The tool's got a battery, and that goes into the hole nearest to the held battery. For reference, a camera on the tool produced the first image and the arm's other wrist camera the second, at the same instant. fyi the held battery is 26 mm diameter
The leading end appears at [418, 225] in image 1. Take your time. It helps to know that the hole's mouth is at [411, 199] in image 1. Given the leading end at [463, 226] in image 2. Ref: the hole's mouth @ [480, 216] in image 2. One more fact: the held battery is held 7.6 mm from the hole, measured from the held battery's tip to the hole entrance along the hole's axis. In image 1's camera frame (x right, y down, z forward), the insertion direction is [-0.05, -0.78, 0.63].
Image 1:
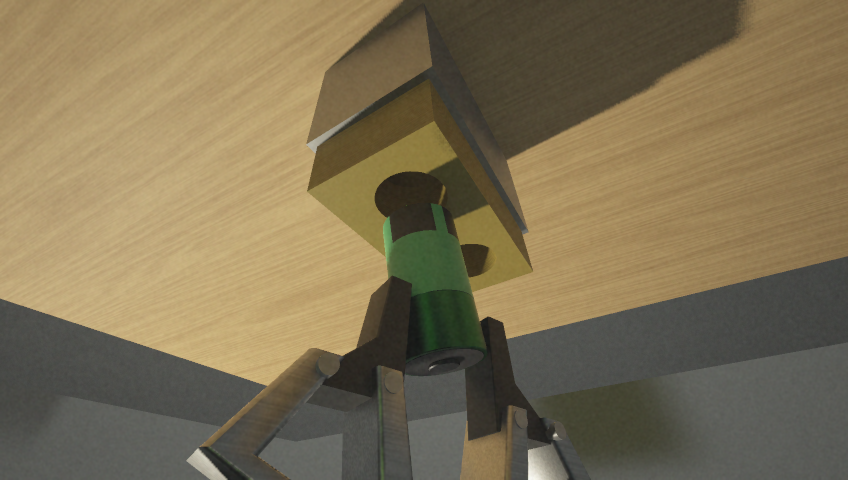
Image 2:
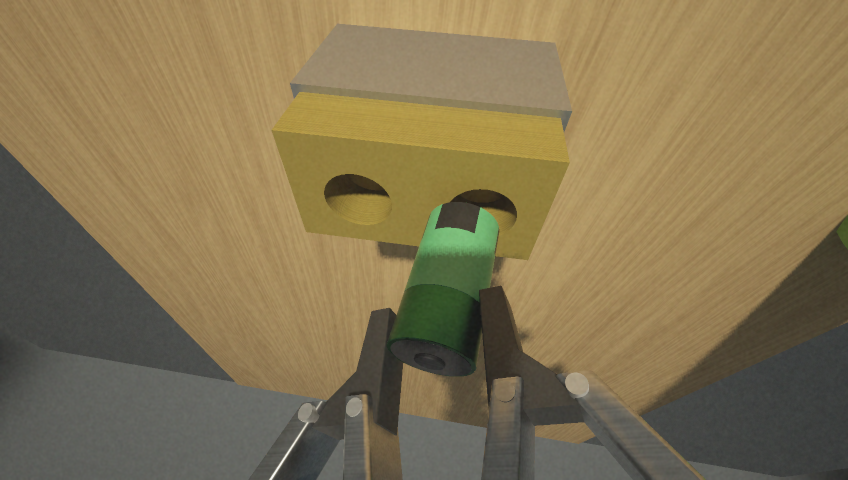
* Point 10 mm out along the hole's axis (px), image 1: [412, 219]
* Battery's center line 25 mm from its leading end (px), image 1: [429, 286]
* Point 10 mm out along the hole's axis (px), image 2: [479, 235]
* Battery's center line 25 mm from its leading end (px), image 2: [448, 284]
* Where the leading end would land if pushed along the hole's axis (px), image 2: [464, 211]
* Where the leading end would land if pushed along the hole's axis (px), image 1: [417, 210]
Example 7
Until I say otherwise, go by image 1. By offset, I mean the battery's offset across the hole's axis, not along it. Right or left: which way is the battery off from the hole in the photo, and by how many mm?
Right, 2.1 mm
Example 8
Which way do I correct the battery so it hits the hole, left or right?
left
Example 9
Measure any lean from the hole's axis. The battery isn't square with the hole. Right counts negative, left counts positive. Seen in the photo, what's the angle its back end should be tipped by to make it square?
6°
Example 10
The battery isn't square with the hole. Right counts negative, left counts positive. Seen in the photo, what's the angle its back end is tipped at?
-6°
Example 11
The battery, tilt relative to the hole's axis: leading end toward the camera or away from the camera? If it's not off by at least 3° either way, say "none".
Toward
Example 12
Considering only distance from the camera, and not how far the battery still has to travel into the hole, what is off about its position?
It is too far from the camera
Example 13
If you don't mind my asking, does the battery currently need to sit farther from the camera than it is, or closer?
closer
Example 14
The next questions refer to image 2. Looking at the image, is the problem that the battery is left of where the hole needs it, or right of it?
It's left of it.
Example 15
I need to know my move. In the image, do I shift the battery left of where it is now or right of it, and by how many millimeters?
Right of it, 6.1 mm
